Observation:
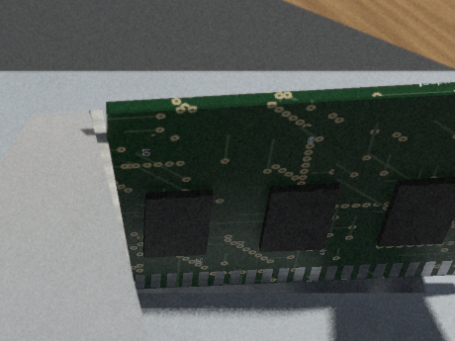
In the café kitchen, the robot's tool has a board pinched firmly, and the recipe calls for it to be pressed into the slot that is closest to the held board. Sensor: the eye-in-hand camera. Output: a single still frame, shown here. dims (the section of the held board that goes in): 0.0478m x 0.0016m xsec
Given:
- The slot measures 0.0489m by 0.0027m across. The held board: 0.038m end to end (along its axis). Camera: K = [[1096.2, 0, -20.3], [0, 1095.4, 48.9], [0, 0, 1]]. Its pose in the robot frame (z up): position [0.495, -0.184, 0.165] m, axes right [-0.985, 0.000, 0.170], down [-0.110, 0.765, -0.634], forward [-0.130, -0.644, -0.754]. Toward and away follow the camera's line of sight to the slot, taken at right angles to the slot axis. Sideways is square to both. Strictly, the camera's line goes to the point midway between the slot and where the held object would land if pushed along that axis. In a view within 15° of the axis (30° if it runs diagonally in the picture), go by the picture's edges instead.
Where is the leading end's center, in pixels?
(294, 277)
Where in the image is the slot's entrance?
(237, 282)
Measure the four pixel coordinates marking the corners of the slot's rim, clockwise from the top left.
(49, 273), (421, 273), (427, 292), (50, 292)
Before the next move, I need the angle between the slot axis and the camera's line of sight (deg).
31
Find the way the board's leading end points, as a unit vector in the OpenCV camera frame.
[0.09, 0.65, 0.76]
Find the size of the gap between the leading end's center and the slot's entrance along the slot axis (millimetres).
2.4
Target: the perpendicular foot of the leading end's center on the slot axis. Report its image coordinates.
(240, 273)
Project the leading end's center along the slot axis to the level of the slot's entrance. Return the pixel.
(290, 286)
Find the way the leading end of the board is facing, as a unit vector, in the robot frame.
[-0.26, 0.01, -0.97]
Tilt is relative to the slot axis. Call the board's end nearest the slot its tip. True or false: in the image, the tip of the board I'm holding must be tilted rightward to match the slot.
False
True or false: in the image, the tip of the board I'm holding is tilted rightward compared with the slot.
True
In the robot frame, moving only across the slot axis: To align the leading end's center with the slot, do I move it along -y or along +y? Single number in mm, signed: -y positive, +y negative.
+0.5
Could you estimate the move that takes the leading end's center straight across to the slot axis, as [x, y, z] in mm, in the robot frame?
[6.8, -0.5, -1.2]
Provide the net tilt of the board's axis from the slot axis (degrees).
5
